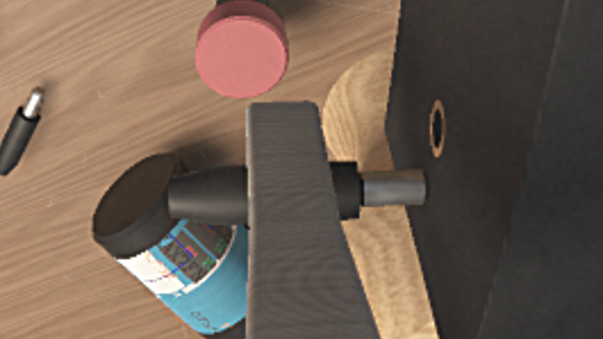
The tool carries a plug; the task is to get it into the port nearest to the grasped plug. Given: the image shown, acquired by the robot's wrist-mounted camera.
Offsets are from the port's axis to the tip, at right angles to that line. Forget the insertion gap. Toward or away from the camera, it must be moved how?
Toward the camera
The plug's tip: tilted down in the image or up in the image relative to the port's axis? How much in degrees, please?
3° up
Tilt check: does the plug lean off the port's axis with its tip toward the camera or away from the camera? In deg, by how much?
1° toward
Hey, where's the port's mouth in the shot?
(437, 128)
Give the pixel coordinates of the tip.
(426, 186)
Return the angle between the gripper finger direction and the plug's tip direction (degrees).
90
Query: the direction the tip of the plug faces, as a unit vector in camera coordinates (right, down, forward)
[1.00, -0.04, 0.06]
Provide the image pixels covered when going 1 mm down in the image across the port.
6.7
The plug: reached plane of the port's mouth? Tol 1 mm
yes
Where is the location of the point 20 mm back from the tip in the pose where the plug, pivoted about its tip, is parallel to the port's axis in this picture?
(298, 185)
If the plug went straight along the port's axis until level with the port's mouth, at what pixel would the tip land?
(428, 186)
